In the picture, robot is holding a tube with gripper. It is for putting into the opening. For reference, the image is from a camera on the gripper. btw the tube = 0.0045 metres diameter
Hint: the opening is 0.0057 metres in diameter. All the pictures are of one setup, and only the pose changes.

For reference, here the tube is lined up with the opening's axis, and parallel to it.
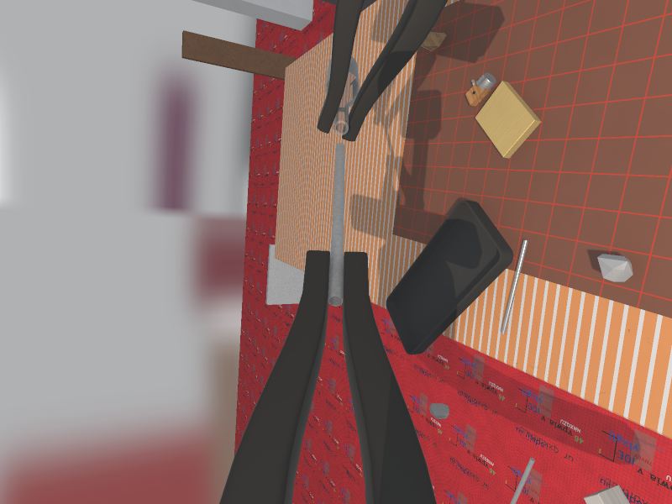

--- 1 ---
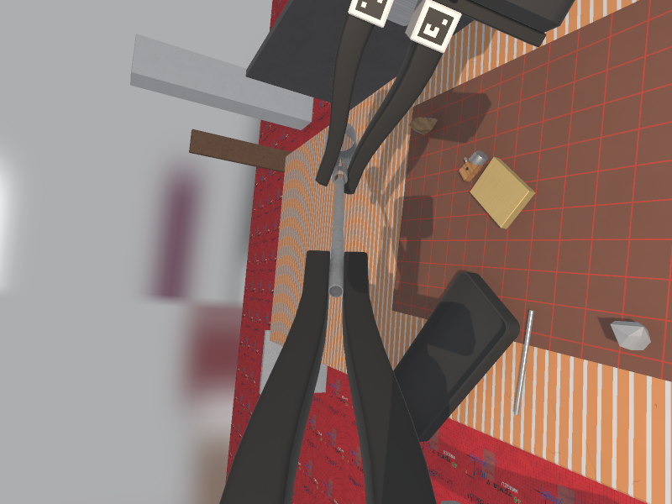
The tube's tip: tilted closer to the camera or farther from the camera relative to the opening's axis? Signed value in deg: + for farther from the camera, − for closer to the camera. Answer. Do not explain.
0.2

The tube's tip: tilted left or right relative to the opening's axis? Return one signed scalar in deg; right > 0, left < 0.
0.1

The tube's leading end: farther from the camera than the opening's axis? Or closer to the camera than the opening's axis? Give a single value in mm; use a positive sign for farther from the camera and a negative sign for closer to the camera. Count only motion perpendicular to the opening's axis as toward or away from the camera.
0.0
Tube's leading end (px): (339, 182)
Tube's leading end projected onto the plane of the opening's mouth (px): (339, 178)
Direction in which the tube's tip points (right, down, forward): [0.02, -0.45, 0.89]
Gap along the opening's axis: 6.0 mm

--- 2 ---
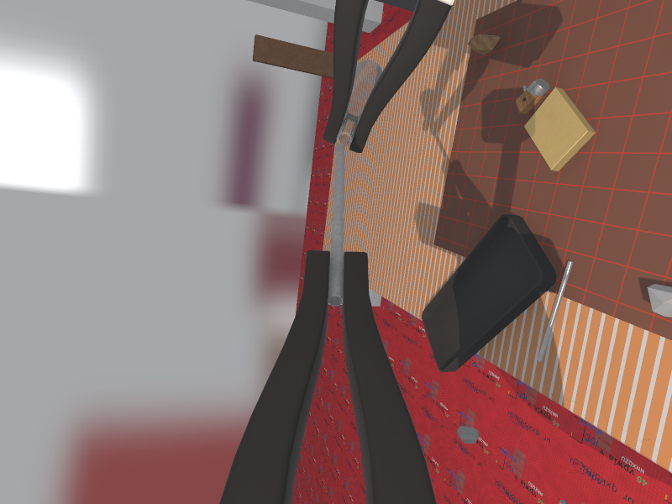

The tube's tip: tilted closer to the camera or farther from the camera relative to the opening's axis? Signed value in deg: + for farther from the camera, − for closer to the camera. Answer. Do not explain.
2.8

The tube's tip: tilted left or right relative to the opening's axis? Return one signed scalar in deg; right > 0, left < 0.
-8.1

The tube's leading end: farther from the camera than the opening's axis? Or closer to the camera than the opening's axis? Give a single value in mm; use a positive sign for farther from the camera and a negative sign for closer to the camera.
-1.6
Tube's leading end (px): (340, 146)
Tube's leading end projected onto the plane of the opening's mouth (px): (344, 136)
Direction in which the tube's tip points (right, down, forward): [0.02, -0.63, 0.78]
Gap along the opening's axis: 12.7 mm

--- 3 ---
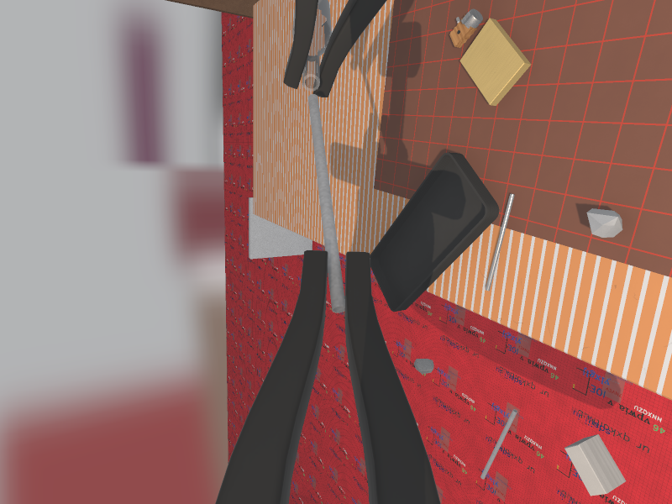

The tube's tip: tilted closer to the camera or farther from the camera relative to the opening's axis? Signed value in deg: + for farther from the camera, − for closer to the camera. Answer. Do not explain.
-9.3

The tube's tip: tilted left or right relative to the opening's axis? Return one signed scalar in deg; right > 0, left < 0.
-4.8

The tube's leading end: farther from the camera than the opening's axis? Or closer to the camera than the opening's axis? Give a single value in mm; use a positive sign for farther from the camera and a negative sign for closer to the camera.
2.1
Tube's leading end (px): (313, 98)
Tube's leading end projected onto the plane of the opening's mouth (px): (313, 87)
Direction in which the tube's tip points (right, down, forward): [-0.11, -0.82, 0.56]
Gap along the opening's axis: 11.3 mm
